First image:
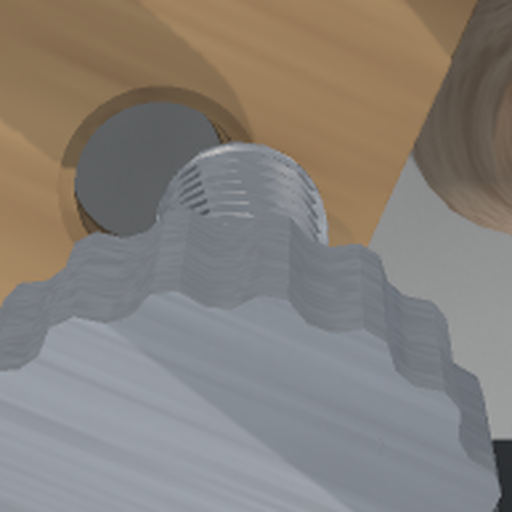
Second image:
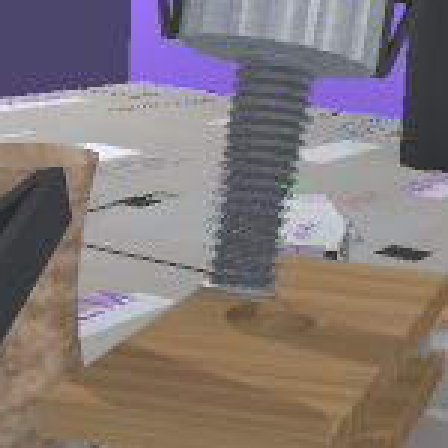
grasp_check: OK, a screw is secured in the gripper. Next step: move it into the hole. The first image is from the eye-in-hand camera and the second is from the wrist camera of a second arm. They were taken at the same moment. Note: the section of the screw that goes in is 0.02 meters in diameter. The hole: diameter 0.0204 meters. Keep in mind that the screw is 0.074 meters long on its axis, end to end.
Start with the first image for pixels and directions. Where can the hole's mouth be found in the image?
(161, 190)

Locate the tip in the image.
(242, 219)

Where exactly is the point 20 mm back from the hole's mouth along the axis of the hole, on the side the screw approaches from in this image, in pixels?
(173, 210)

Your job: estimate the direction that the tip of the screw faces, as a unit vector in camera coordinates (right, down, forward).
[0.00, -0.44, 0.90]

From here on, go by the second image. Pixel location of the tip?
(238, 293)

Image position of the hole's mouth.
(277, 316)

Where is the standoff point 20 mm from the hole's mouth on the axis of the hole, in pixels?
(282, 233)

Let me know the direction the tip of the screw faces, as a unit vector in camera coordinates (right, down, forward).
[-0.14, 0.98, -0.13]

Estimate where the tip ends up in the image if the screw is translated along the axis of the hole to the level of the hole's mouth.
(237, 312)

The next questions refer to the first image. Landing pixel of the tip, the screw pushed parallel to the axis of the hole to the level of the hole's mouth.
(238, 214)

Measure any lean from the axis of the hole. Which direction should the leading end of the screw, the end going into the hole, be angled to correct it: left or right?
left

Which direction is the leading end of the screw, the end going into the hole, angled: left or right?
right

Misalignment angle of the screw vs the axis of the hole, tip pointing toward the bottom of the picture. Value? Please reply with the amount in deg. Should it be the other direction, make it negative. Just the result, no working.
-15

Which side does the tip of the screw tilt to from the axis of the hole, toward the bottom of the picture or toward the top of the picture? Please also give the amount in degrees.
15 degrees up

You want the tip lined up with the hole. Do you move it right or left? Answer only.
left

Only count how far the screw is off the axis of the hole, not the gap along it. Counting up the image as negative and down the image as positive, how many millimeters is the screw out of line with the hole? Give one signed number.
+3.1 mm

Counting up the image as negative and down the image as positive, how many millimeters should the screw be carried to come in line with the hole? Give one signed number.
-3.1 mm
